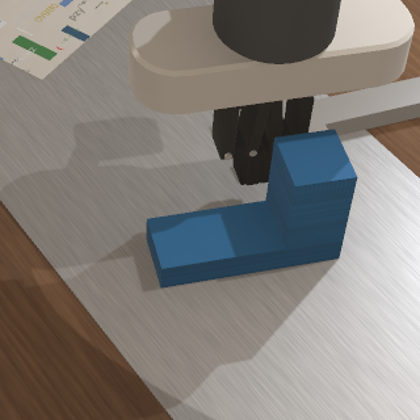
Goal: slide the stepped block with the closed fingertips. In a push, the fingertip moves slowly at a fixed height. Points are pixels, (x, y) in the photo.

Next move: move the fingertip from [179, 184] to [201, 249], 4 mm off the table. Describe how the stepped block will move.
It slides, and turns counterclockwise by about 30° (seen from above).

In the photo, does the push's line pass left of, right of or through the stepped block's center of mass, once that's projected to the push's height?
Left of it

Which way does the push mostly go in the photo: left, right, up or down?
down
